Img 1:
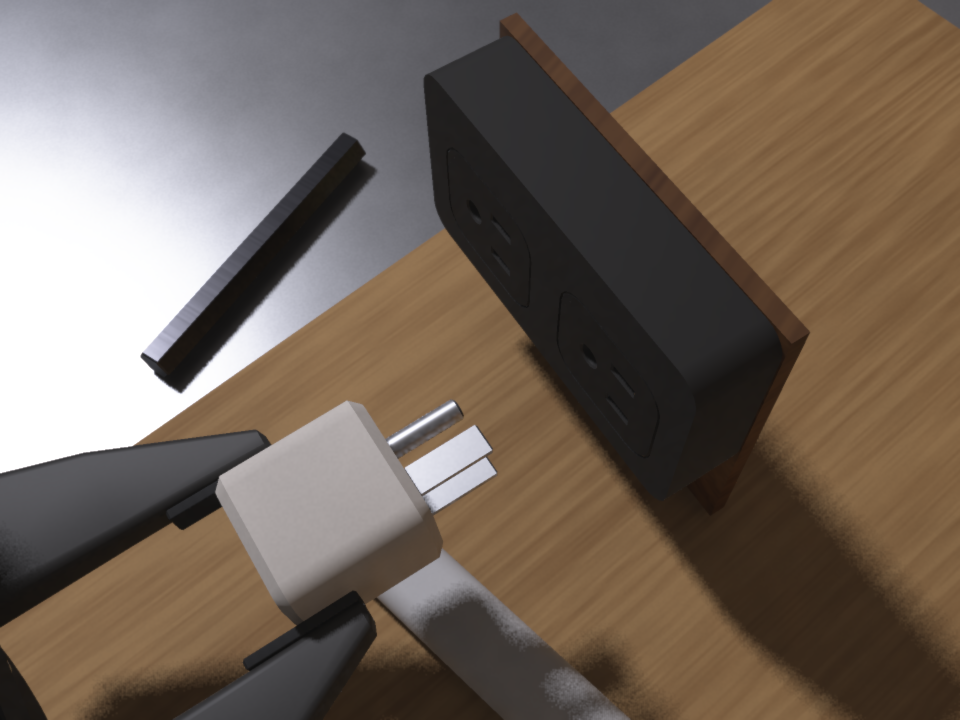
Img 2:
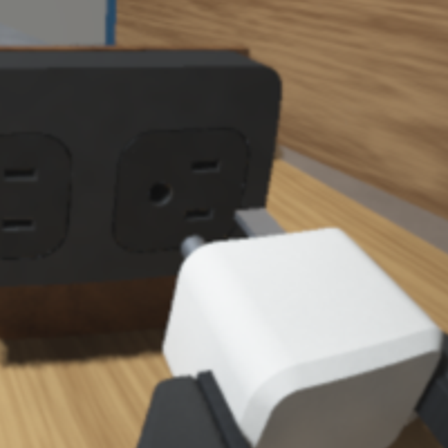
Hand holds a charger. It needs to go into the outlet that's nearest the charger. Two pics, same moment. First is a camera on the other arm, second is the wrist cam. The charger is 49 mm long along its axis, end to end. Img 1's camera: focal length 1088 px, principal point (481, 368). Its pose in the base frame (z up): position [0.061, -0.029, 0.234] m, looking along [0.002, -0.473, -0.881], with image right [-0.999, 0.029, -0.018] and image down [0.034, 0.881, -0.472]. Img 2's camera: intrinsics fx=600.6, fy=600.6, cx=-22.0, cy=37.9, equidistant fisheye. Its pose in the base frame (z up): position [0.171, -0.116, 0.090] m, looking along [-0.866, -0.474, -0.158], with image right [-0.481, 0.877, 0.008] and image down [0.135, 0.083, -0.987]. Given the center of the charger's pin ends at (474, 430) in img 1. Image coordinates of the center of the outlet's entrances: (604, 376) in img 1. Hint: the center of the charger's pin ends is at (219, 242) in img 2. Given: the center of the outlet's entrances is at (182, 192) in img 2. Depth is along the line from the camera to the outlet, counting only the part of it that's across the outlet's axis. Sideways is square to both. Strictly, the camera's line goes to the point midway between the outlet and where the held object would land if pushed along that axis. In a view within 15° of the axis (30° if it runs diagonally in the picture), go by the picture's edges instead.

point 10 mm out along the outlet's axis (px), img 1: (565, 400)
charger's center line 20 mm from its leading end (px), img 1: (388, 482)
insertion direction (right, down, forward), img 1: [0.84, -0.48, 0.24]
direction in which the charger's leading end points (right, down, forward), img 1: [0.84, -0.51, 0.17]
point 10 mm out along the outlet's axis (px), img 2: (198, 209)
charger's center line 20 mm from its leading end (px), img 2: (261, 304)
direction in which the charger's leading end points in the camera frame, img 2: [-0.03, -0.23, 0.97]
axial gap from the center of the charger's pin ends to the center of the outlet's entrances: 29.7 mm
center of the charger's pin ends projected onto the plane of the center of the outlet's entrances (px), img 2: (169, 184)
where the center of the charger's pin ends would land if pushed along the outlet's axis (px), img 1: (595, 358)
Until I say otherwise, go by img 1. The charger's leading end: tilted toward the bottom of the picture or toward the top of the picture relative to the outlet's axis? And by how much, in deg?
0.9° up
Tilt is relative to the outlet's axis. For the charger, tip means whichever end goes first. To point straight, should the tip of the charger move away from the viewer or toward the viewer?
away
